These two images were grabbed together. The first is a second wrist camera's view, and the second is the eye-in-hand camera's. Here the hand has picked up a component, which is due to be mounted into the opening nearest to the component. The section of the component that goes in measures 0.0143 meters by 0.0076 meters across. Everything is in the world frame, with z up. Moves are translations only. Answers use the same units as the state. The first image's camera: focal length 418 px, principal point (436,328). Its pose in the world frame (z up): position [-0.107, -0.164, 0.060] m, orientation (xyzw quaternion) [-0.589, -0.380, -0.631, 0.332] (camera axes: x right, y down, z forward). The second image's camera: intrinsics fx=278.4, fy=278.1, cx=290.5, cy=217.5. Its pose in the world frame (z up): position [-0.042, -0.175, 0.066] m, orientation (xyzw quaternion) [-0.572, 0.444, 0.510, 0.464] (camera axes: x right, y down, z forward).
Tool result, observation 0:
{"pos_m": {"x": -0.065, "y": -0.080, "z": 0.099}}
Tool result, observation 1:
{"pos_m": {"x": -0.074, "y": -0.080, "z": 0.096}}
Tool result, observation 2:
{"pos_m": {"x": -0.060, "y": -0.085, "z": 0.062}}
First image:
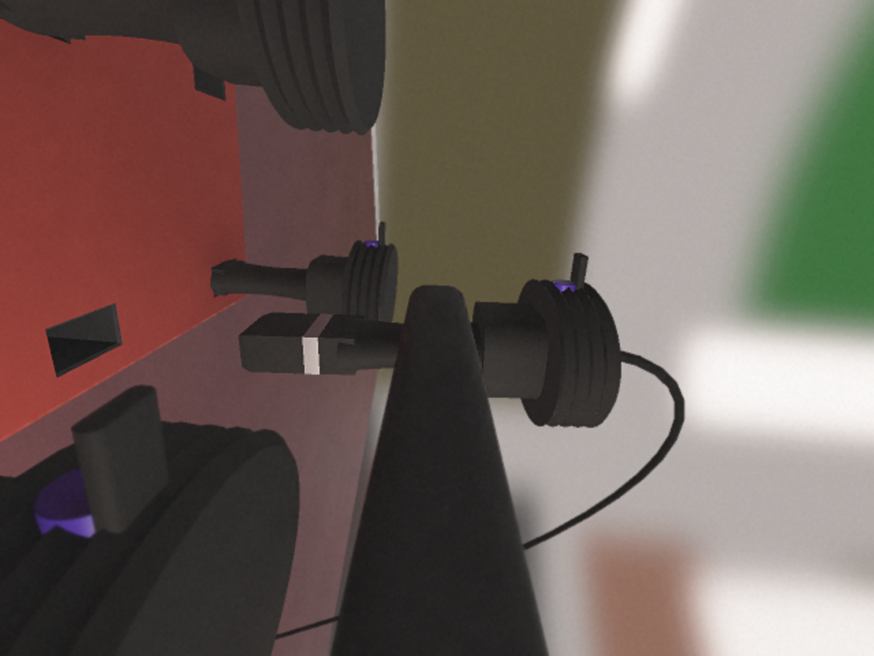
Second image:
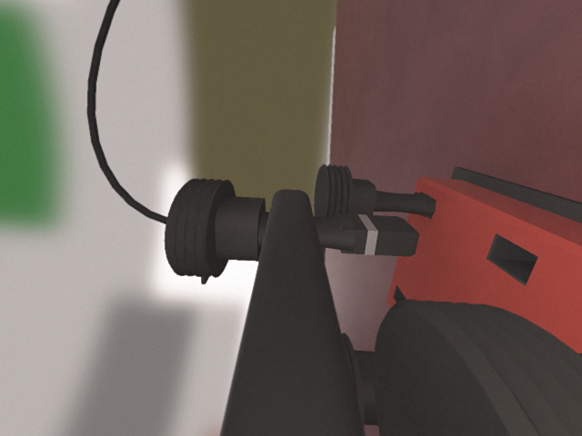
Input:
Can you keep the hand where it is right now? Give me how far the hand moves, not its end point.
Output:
{"x": 0.000, "y": 0.000, "z": 0.000}
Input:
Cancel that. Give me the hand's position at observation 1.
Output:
{"x": -0.074, "y": -0.080, "z": 0.096}
